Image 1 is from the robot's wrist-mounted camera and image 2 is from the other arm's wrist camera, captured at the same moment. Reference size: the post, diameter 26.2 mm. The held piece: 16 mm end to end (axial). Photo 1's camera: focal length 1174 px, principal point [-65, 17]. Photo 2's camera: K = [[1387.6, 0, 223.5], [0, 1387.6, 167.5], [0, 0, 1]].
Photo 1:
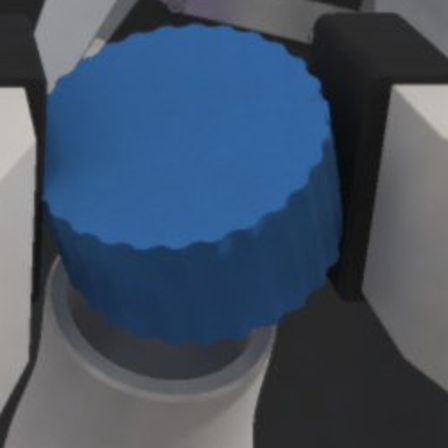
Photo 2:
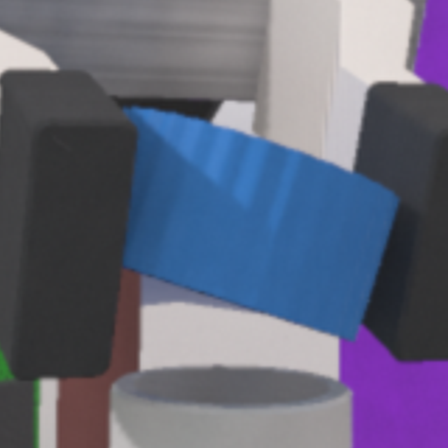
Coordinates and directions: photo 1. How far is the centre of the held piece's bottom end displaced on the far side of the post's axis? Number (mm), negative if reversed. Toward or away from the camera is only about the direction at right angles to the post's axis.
+3.5
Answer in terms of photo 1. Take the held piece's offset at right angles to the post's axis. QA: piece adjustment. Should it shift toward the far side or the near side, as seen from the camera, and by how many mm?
Near side, 3.5 mm
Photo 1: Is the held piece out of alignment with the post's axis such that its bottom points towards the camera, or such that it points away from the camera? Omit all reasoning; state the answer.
Away
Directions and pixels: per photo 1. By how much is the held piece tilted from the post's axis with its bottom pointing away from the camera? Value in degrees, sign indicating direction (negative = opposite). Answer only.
+7
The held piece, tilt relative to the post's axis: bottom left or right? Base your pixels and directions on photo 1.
Right
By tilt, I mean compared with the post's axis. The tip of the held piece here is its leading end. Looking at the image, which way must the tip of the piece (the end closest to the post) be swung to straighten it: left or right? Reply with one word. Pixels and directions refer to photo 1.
left
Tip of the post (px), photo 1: [160, 299]
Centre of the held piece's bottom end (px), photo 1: [197, 223]
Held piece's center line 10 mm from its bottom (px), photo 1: [180, 163]
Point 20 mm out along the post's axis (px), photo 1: [184, 176]
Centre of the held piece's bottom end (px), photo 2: [214, 296]
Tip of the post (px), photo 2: [231, 384]
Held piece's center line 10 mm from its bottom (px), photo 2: [243, 207]
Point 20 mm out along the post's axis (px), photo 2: [235, 201]
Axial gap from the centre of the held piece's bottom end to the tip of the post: 10.0 mm
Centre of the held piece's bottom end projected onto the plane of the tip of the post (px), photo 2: [212, 390]
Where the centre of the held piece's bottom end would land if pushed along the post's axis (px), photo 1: [184, 281]
